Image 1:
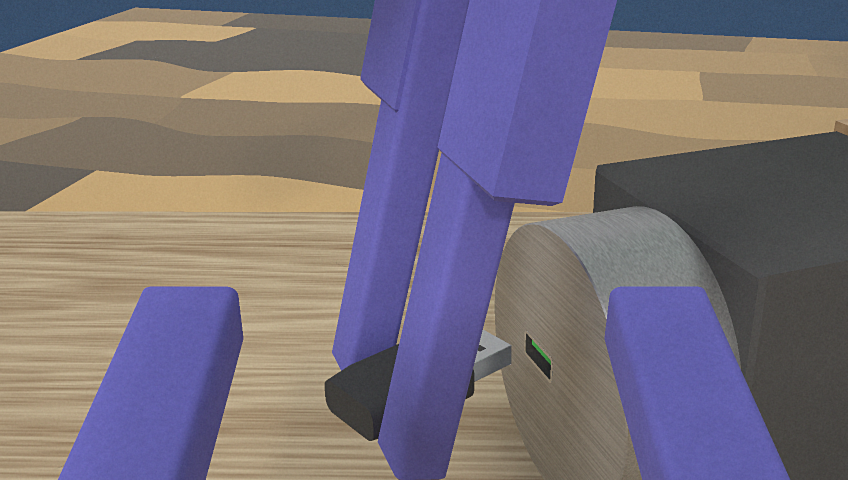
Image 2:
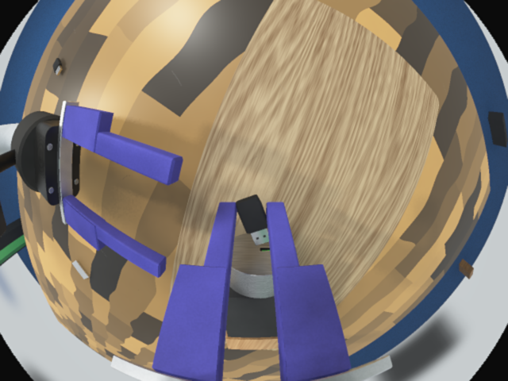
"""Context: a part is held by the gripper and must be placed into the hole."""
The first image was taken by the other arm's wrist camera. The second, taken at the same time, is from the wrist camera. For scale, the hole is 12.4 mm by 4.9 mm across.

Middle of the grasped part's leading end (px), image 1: [491, 343]
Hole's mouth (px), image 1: [538, 356]
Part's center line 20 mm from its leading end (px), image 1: [415, 378]
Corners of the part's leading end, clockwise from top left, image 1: [472, 322], [512, 344], [512, 364], [472, 341]
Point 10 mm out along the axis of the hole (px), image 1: [495, 364]
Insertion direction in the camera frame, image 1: [0.94, -0.15, 0.30]
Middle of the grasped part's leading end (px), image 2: [263, 241]
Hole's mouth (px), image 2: [267, 249]
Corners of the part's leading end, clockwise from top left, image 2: [255, 242], [270, 237], [271, 241], [255, 245]
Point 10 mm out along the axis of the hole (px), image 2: [268, 239]
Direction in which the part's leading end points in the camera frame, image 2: [0.34, 0.90, 0.27]
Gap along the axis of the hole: 13 mm
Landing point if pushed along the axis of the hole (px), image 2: [262, 255]
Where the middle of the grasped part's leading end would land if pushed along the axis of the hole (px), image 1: [548, 331]

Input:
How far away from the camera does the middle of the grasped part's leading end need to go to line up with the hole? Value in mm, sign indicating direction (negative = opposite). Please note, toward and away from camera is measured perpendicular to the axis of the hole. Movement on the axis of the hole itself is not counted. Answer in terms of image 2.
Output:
9

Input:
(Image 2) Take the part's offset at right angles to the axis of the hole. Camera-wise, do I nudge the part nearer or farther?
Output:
farther

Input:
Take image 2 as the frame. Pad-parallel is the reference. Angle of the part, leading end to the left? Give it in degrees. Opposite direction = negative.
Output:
-20

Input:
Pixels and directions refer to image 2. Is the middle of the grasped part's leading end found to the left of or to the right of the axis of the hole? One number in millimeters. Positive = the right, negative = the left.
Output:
-4

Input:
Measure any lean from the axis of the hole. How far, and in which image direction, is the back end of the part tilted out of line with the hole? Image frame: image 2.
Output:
20° to the left
